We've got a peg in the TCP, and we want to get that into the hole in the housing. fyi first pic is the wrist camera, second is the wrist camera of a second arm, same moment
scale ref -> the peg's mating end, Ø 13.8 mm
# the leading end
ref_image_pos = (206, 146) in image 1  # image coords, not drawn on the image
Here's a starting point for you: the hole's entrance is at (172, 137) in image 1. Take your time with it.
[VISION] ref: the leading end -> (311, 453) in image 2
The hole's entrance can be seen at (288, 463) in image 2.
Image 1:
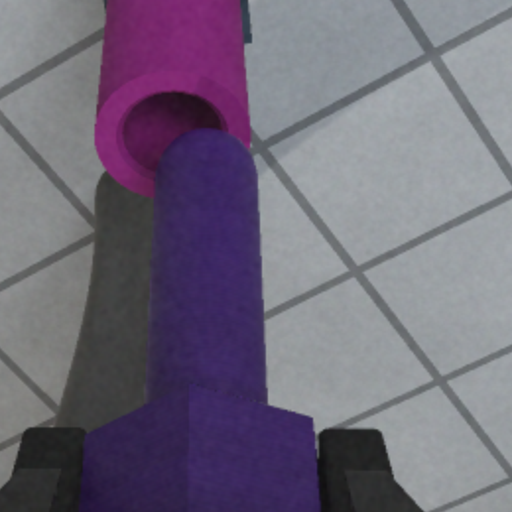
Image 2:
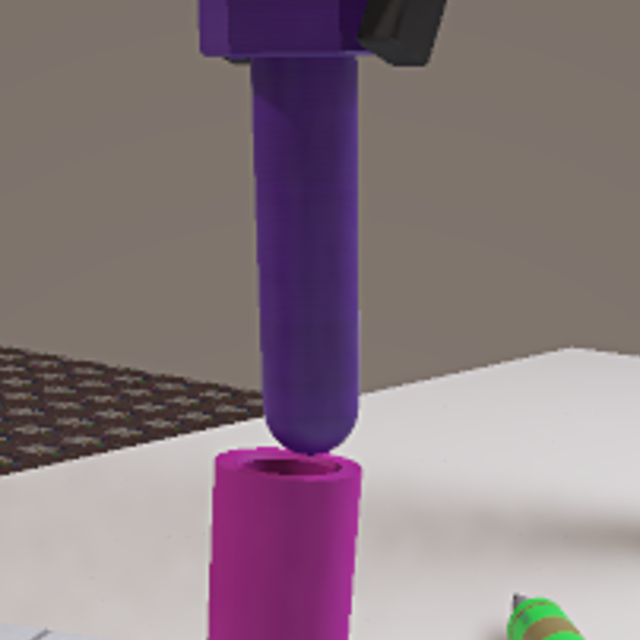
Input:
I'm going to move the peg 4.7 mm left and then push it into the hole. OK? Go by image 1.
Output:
Not yet. Swing the peg's tail end 5.9° towards the camera, pivoting on its leading end. Then make that move, and guide it straight in.
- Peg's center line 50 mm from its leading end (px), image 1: (206, 448)
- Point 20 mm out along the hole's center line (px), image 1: (171, 226)
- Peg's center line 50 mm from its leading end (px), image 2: (303, 69)
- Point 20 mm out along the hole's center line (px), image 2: (297, 322)
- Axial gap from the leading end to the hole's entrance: 2.4 mm
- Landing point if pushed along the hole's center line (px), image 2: (310, 469)
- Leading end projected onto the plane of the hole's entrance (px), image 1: (206, 136)

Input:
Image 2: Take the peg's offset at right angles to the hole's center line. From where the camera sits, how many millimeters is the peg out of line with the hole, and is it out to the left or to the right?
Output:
3.3 mm, to the right

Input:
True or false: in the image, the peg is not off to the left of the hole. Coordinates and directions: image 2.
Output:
True

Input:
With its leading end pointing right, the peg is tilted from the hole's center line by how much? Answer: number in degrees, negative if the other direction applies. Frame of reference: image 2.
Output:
+5.1
